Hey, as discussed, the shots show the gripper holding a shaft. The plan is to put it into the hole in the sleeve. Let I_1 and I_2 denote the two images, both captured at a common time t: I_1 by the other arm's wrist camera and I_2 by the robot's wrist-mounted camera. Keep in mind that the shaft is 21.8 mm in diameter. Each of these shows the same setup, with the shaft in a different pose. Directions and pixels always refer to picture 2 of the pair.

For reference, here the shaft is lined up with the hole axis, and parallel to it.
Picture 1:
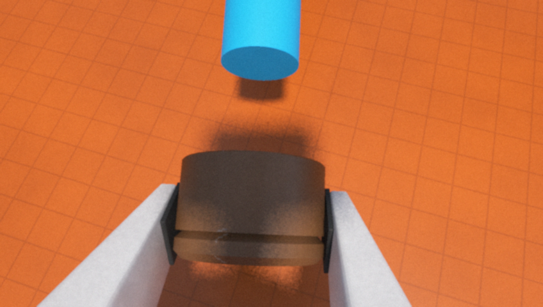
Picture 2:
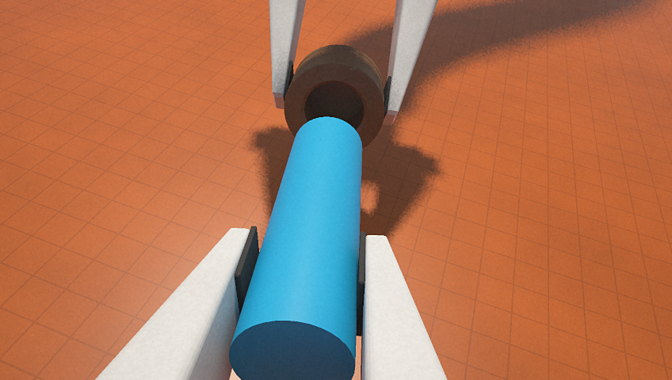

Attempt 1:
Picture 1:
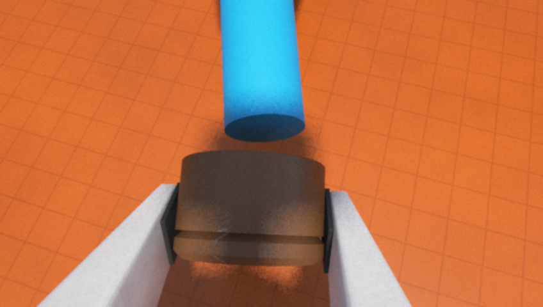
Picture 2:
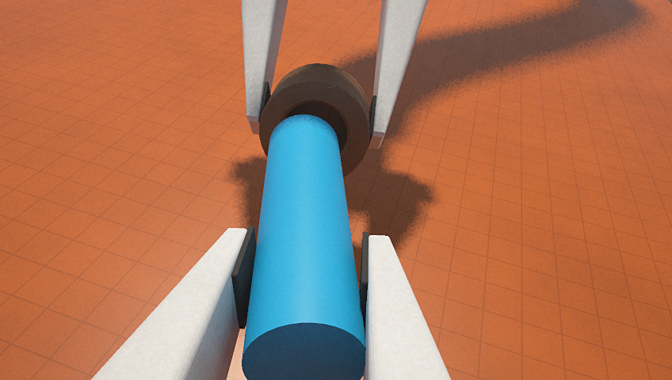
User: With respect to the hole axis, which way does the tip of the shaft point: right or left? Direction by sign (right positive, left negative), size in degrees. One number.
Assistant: -7
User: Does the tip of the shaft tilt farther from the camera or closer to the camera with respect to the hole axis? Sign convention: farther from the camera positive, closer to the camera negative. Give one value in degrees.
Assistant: -4
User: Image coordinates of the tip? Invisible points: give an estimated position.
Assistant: (304, 146)
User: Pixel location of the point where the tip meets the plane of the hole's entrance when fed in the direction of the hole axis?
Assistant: (307, 134)
